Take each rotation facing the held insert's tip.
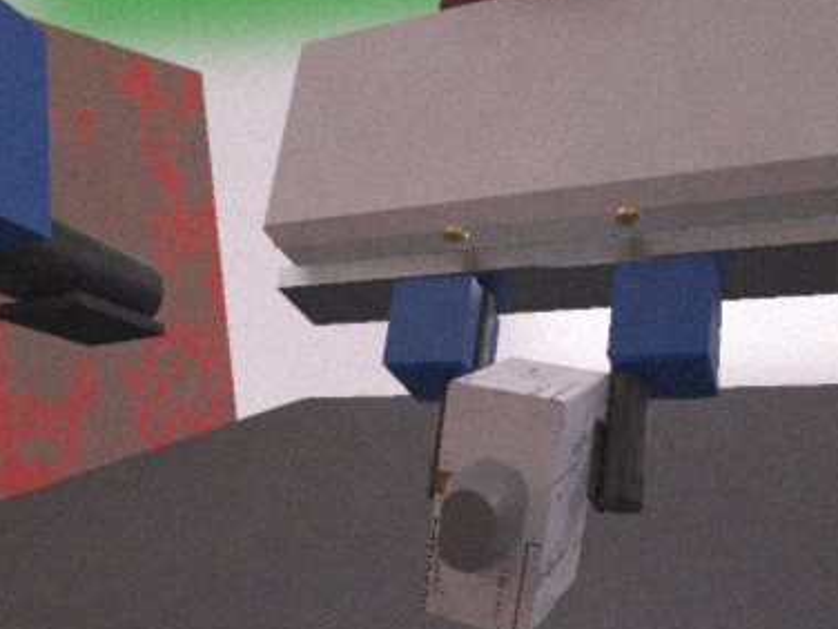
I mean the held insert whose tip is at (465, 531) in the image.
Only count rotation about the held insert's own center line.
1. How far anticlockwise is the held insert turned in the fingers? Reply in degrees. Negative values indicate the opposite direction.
-11

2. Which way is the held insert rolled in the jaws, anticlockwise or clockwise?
Clockwise
